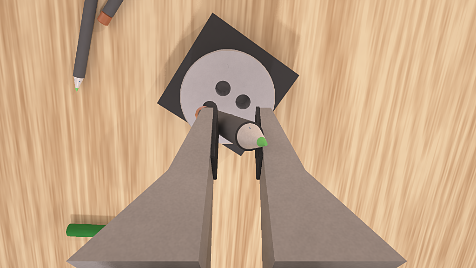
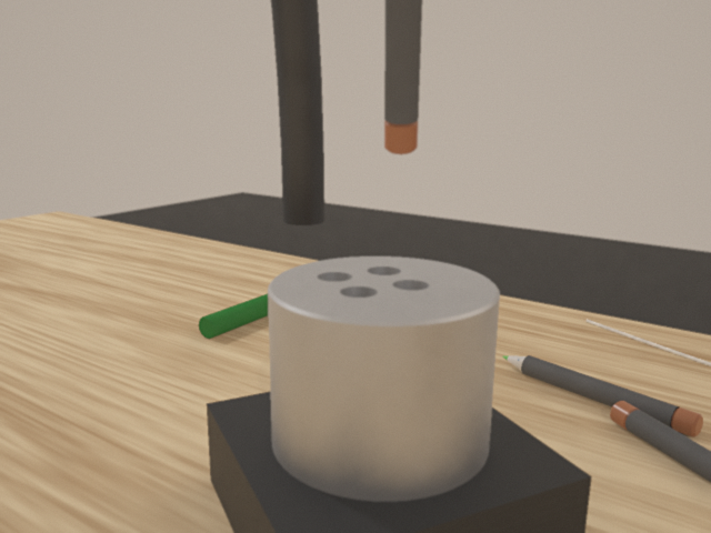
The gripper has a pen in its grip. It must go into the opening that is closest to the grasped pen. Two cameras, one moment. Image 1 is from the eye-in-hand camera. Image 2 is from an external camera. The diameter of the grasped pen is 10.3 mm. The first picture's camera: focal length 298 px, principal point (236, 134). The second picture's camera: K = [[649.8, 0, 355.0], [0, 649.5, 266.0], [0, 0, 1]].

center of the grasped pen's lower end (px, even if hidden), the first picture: (203, 114)
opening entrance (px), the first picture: (209, 108)
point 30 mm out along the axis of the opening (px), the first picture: (207, 117)
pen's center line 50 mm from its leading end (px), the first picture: (224, 124)
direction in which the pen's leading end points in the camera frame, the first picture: [-0.29, -0.15, 0.94]
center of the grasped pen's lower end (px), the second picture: (400, 149)
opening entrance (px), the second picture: (383, 270)
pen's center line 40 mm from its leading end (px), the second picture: (403, 13)
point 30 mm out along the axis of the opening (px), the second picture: (385, 178)
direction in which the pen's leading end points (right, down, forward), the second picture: [0.02, 0.85, 0.53]
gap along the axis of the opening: 39.2 mm
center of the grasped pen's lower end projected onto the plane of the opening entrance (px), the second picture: (397, 271)
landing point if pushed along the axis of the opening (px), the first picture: (207, 102)
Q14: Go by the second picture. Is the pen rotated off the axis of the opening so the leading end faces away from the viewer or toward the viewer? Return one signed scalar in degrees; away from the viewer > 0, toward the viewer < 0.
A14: 17
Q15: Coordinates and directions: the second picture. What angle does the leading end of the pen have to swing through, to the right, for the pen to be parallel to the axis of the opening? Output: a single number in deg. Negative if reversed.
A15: -1
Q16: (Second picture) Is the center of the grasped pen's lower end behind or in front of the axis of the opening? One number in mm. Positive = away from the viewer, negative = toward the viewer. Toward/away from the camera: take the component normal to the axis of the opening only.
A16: -0.5
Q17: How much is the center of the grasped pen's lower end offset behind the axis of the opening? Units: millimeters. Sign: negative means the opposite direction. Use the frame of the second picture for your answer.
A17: -0.5
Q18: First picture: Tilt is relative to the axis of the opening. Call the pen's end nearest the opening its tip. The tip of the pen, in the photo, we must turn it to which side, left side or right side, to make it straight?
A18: right
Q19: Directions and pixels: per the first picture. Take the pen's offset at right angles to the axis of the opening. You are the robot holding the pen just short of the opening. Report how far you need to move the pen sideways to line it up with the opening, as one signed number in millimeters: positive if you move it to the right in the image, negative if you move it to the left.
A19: +1.5 mm
